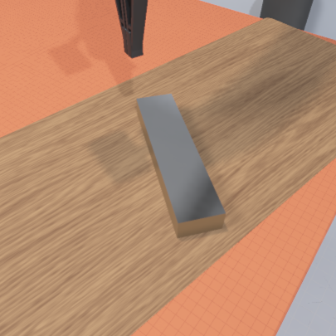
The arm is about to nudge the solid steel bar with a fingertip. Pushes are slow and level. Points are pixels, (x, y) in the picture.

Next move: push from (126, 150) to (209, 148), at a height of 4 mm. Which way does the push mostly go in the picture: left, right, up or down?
right

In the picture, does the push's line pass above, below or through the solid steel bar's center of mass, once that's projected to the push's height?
Above it

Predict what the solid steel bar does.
It slides, and turns clockwise by about 40° (seen from above).
